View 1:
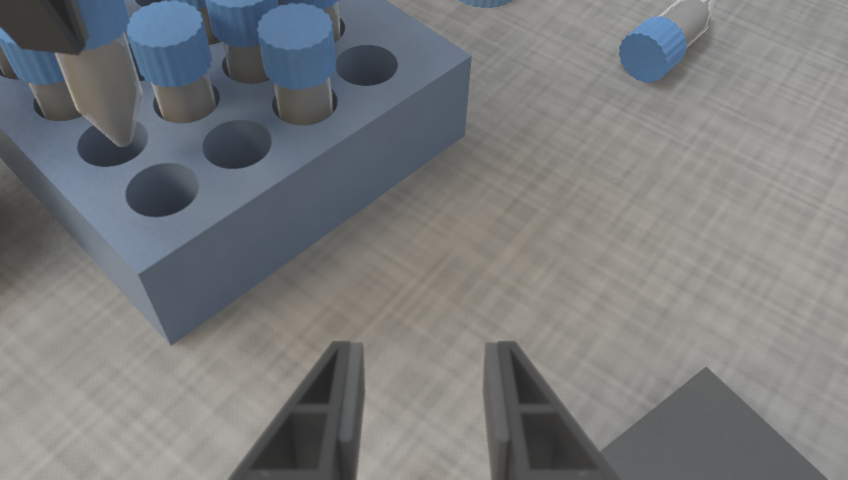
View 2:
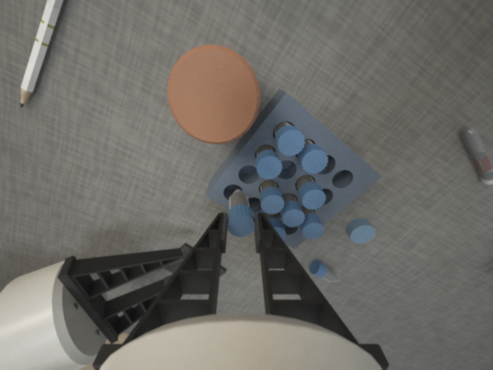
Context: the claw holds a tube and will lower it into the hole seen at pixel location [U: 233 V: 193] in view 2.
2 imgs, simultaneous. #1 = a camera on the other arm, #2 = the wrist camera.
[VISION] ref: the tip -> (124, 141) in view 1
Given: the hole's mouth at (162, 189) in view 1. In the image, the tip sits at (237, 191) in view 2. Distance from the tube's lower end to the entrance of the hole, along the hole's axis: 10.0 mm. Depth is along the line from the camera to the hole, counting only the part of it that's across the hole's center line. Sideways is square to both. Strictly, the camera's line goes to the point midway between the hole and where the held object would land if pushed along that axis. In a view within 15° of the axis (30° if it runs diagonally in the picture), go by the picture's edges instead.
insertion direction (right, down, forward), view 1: [-0.02, 0.61, 0.79]
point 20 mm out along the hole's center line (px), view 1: (139, 125)
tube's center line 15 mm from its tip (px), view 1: (105, 87)
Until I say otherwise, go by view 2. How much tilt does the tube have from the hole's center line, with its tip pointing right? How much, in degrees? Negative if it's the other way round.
-3
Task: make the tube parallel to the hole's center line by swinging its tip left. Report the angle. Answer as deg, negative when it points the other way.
-3
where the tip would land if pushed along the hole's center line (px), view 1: (136, 172)
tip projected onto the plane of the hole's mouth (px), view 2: (238, 184)
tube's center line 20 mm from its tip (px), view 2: (239, 206)
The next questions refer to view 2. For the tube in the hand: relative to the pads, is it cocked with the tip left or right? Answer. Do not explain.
left
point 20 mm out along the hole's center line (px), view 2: (232, 207)
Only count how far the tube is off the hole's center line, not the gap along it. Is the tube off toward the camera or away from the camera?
toward the camera
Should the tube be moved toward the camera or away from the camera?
away from the camera
